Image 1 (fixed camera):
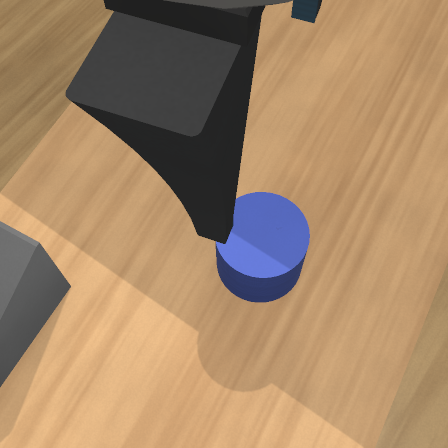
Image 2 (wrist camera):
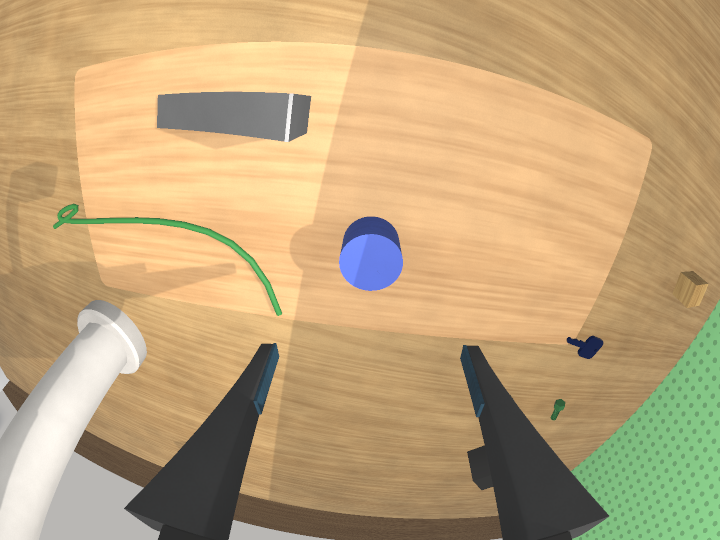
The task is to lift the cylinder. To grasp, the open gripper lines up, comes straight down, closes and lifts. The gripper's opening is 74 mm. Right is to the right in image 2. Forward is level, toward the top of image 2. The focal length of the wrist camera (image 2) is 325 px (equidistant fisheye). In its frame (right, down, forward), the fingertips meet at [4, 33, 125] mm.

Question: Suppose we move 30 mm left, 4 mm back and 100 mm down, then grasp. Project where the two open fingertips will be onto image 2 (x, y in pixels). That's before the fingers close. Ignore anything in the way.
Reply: [272, 250] and [381, 250]

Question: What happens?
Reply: A finger hits the cylinder on the way in.

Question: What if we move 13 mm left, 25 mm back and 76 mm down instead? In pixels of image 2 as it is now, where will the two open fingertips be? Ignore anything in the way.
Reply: [292, 297] and [408, 298]

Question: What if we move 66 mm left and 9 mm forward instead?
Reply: [142, 321] and [295, 332]
